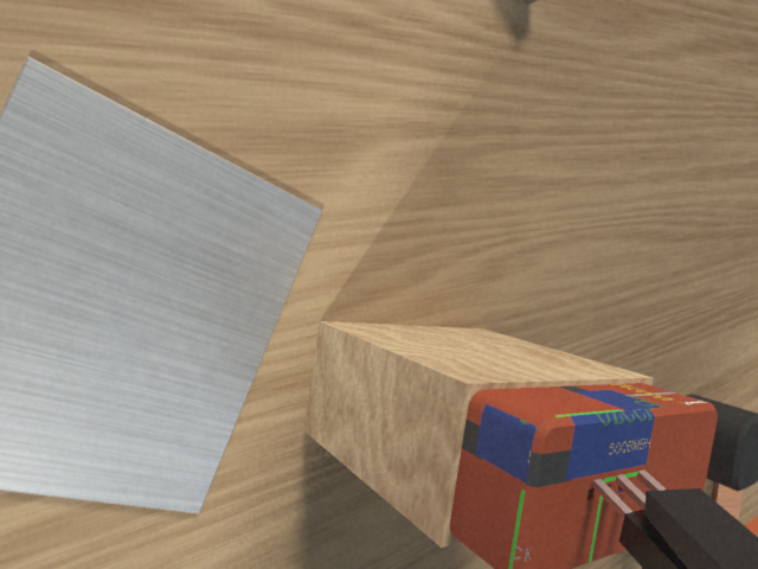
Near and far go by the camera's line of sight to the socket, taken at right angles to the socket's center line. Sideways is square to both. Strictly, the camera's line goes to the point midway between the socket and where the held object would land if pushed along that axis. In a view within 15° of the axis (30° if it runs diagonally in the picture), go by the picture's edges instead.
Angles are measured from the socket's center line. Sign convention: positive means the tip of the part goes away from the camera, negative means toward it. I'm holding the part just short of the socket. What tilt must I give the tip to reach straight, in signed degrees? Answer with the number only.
-9
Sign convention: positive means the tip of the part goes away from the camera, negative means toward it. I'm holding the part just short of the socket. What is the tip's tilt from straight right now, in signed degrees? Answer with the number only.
9
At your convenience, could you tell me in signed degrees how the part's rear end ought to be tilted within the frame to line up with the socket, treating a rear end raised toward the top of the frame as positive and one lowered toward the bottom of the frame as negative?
+18°
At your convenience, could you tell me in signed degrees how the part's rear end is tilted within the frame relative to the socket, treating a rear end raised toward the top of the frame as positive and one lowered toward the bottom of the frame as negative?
-18°
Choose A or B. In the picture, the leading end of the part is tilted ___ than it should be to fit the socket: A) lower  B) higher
B
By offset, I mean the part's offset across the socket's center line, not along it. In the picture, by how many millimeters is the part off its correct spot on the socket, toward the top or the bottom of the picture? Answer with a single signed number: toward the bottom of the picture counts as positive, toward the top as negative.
-3.3 mm
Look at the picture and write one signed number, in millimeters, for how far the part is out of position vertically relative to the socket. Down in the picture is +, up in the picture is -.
-3.3 mm
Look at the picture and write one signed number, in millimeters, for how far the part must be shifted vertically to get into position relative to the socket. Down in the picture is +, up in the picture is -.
+3.3 mm
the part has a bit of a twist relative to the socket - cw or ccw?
ccw
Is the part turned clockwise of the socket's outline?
No.
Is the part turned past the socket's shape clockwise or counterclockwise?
counterclockwise
